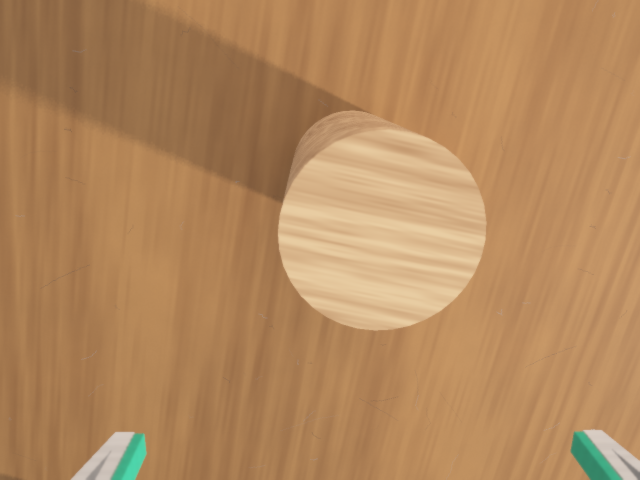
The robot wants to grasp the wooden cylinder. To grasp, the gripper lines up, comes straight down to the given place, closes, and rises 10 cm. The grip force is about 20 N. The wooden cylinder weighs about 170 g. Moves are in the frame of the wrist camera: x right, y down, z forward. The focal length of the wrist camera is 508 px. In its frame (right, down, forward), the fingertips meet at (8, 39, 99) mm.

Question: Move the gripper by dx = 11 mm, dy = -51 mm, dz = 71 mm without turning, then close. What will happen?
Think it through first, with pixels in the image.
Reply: Open fingertips: (252, 204) and (499, 206)
Their height above the table: 81 mm
Way in: clear.
The fingers overlap it by 33 mm from their tips.
Width at the pads: 56 mm
Once gripped, the pads press on it head-on.
Weight: about 170 g
Center of mass: (361, 193), 1 mm horizontally from the middle of where it's gripped
The pads can hold that.
Answer: It's held firmly, and lifts cleanly.
